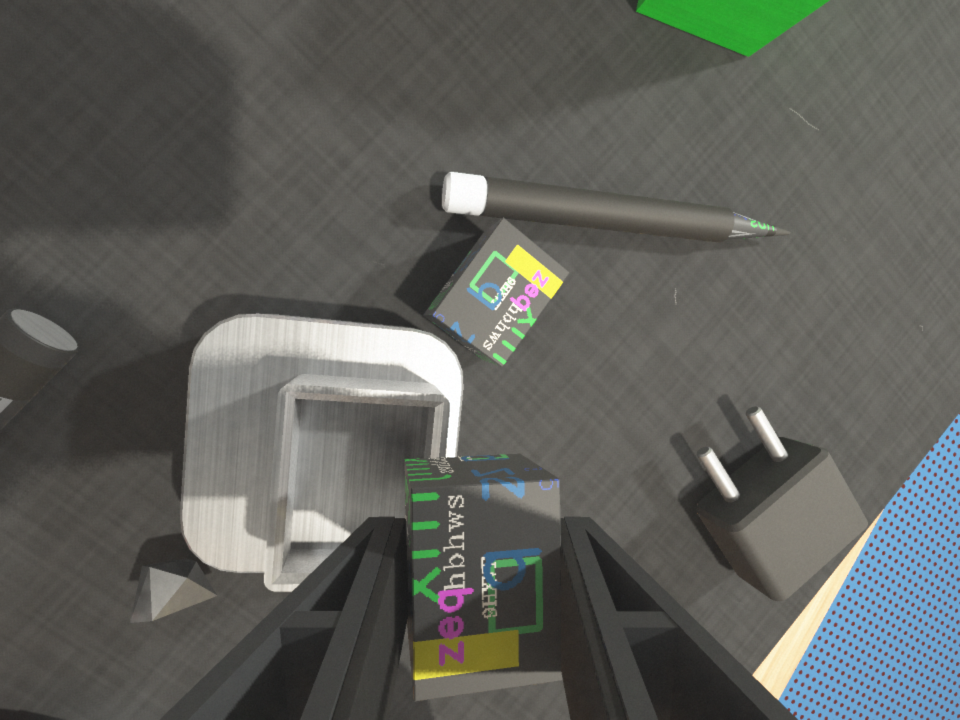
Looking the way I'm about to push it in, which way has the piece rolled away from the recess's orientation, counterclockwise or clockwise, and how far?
Counterclockwise, 6°.
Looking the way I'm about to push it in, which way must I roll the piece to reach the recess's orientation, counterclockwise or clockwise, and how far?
Clockwise, 6°.
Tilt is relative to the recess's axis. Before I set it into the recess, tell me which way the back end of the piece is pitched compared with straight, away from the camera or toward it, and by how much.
Toward the camera by 5°
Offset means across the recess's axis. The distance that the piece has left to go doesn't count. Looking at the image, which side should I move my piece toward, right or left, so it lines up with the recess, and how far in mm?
Left, 16.8 mm
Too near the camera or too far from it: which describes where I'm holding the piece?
Too far from it.
